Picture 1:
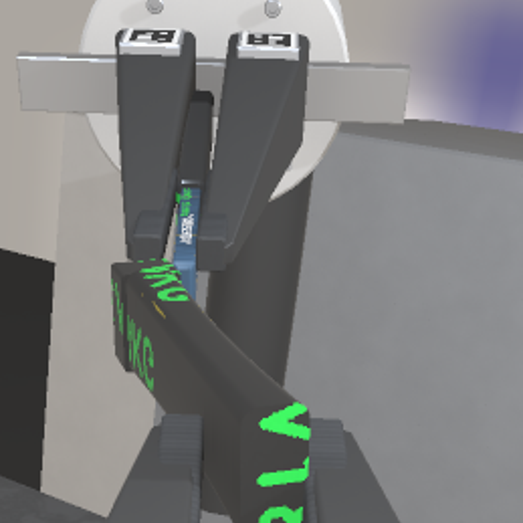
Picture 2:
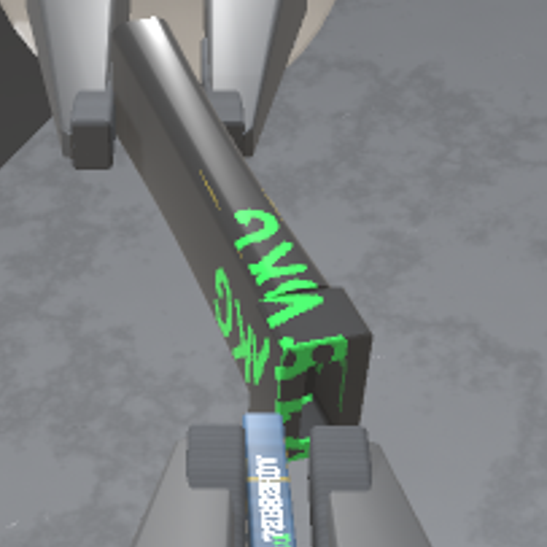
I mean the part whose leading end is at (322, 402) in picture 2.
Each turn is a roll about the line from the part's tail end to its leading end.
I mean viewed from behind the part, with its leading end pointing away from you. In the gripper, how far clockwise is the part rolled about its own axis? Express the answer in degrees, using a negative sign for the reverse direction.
-2
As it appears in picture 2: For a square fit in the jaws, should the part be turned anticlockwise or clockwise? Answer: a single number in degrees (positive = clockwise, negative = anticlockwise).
-2
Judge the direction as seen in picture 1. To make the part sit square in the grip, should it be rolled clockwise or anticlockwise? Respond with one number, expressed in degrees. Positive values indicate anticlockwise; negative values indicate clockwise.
-2
